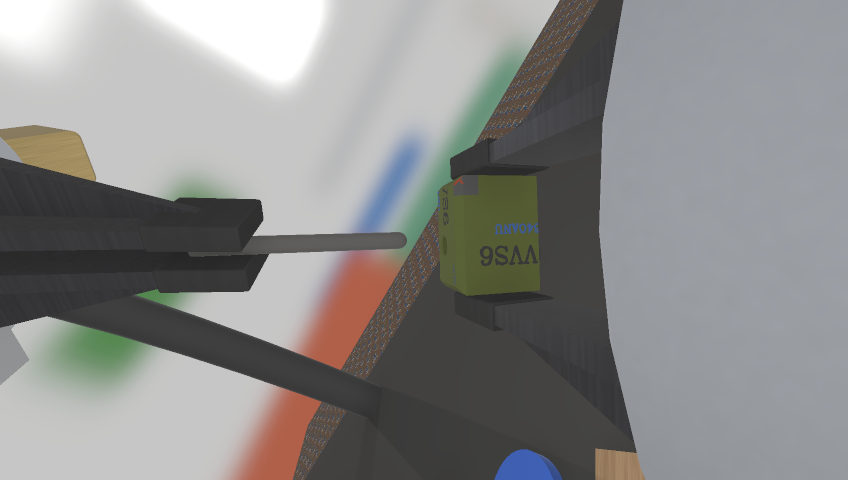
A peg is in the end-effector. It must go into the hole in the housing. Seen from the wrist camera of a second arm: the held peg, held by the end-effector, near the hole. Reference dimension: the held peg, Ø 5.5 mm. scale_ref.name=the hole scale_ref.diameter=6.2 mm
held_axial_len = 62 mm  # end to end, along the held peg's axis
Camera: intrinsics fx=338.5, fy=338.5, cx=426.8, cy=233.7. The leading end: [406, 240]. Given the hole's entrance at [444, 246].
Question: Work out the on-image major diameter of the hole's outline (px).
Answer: 18

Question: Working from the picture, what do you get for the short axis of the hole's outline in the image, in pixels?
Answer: 5

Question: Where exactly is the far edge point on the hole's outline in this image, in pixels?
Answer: [441, 246]

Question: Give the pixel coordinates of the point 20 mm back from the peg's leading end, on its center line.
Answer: [343, 242]

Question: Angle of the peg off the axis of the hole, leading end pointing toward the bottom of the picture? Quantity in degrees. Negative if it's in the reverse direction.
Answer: 0

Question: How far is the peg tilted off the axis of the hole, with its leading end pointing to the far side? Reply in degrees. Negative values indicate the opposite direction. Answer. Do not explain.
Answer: 0

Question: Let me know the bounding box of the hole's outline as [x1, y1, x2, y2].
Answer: [441, 237, 446, 255]

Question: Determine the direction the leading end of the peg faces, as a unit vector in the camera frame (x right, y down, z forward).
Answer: [0.97, -0.03, 0.23]

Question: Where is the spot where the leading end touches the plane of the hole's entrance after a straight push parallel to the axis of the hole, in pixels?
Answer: [445, 238]

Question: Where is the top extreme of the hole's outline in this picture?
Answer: [443, 237]

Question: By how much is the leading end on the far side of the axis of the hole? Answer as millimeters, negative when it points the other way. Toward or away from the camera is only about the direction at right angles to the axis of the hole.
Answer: -2.6

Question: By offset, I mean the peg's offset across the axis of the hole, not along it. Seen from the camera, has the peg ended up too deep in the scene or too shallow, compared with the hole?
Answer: Too shallow

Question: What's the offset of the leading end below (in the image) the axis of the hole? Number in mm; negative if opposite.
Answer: -2.4

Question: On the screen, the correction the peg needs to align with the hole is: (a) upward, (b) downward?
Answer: (b) downward

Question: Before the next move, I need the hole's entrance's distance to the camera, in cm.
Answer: 11.6 cm
